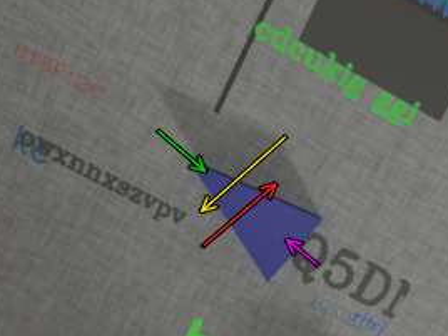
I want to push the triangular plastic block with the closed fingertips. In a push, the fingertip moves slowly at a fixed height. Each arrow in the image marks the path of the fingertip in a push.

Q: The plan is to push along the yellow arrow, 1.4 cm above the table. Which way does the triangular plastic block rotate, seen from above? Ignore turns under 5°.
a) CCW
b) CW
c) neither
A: a
